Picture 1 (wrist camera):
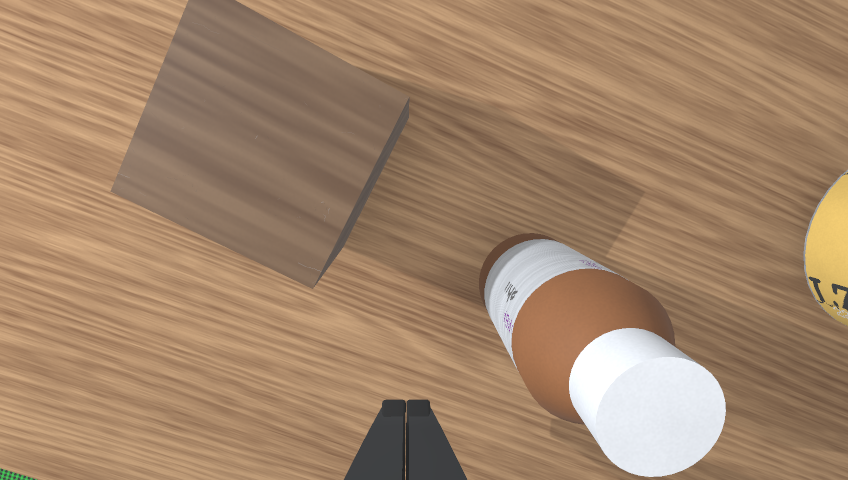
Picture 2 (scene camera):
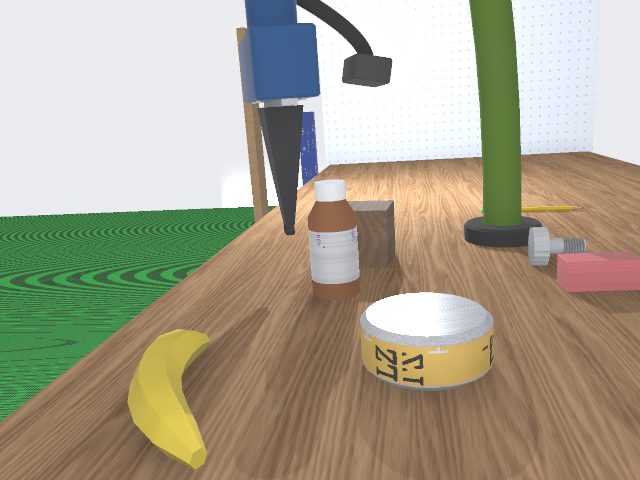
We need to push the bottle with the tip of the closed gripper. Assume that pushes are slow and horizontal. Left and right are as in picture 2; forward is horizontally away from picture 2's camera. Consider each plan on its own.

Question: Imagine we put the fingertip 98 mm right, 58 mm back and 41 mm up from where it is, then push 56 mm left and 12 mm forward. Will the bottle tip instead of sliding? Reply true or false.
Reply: true

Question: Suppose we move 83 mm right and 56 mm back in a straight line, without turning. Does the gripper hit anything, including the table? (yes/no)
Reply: yes
